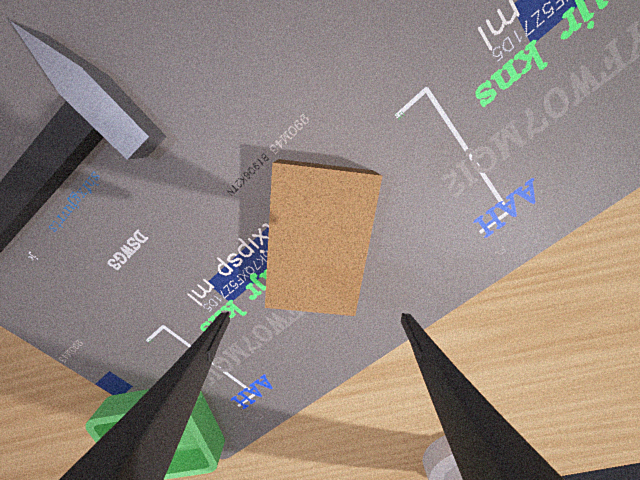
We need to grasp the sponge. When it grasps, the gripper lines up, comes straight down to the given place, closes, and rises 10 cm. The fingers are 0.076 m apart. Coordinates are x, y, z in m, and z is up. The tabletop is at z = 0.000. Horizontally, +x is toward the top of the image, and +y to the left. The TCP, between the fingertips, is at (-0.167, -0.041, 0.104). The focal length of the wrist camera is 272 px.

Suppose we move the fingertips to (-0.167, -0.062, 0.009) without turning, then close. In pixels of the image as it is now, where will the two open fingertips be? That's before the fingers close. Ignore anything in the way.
(294, 238) and (392, 239)

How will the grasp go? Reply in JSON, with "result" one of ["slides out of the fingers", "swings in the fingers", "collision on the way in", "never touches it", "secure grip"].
{"result": "collision on the way in"}

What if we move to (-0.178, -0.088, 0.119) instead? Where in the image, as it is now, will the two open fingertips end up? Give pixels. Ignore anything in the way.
(338, 359) and (523, 360)

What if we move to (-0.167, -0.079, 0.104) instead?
(316, 315) and (486, 316)

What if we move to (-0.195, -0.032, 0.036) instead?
(251, 290) and (358, 291)

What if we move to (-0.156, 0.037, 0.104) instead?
(43, 295) and (223, 296)

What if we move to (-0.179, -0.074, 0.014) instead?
(311, 256) and (409, 257)

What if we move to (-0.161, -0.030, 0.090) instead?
(215, 287) and (372, 288)

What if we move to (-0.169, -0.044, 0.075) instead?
(253, 285) and (391, 286)

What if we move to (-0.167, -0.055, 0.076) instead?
(271, 284) and (412, 285)
